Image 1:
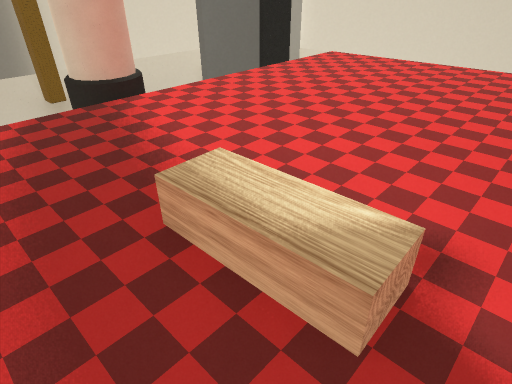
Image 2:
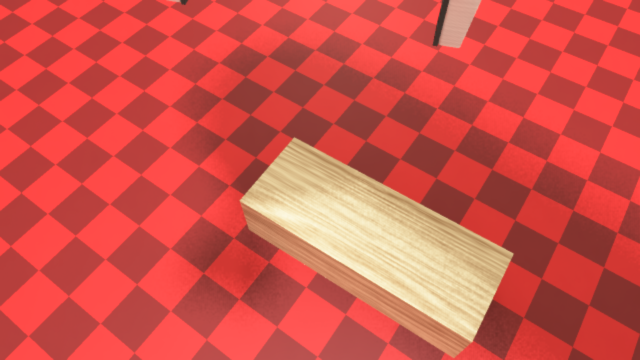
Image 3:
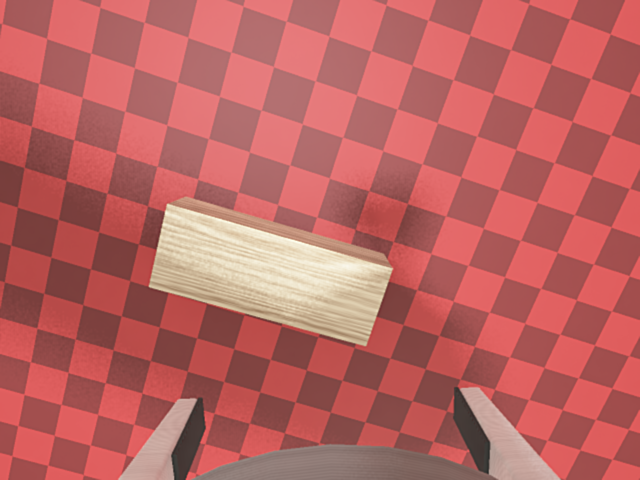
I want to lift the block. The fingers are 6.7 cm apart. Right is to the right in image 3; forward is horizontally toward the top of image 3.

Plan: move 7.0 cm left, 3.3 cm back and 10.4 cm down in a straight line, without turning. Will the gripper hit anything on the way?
No.
